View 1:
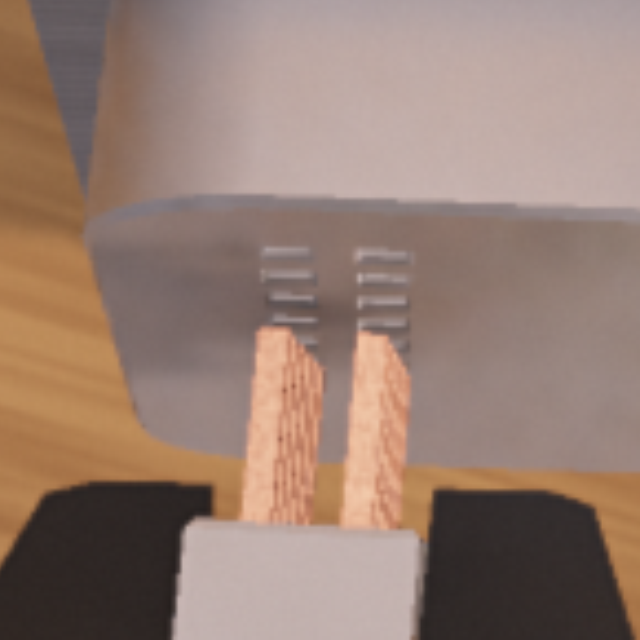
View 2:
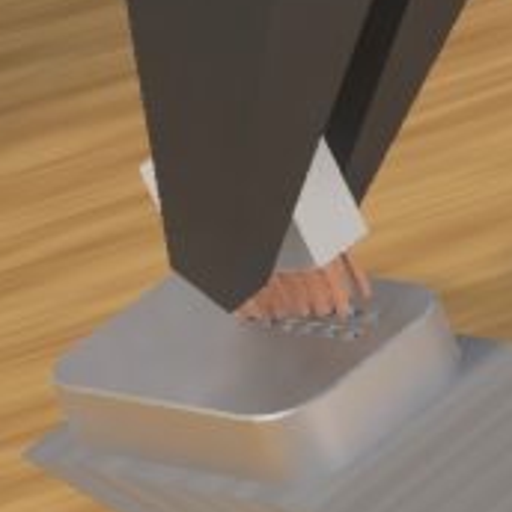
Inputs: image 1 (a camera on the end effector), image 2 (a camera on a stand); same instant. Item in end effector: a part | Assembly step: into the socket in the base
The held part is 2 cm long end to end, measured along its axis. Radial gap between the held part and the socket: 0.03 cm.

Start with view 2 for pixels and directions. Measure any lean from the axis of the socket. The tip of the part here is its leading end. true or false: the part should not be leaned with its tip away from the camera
false
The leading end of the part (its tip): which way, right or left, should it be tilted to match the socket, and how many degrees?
Left, 3°
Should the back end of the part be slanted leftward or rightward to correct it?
It should be slanted rightward.
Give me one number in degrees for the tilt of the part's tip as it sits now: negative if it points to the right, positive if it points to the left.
-3°
